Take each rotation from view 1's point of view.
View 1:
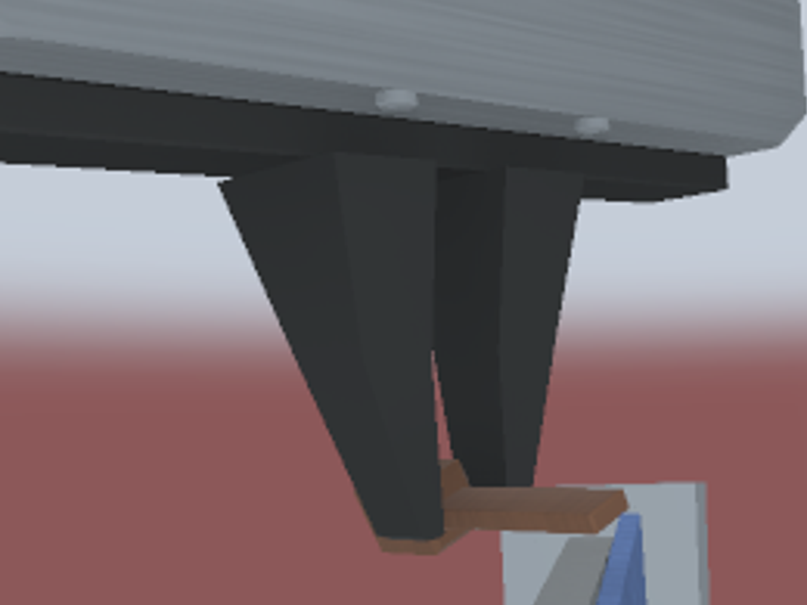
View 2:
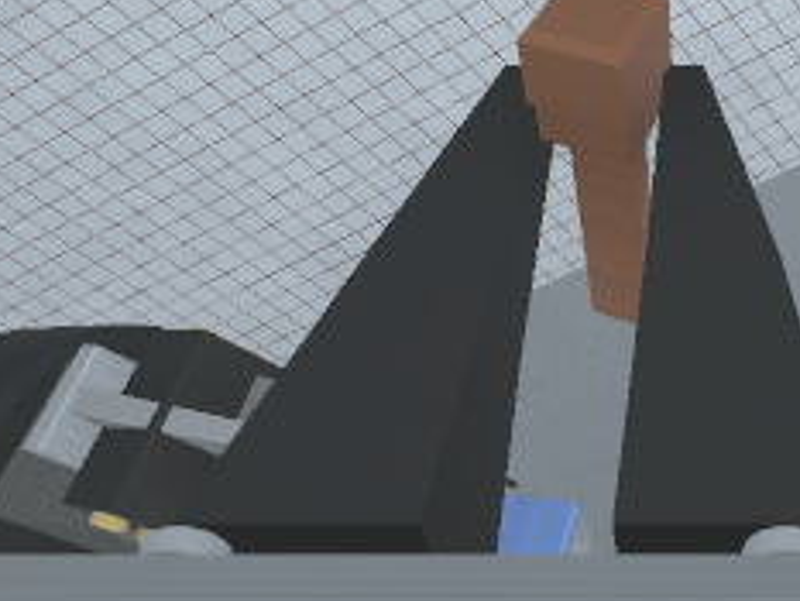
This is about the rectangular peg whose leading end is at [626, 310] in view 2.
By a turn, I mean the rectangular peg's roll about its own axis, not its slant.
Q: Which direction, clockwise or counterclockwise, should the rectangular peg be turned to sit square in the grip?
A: Clockwise
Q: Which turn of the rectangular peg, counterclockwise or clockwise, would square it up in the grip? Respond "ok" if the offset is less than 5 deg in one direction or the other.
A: Clockwise
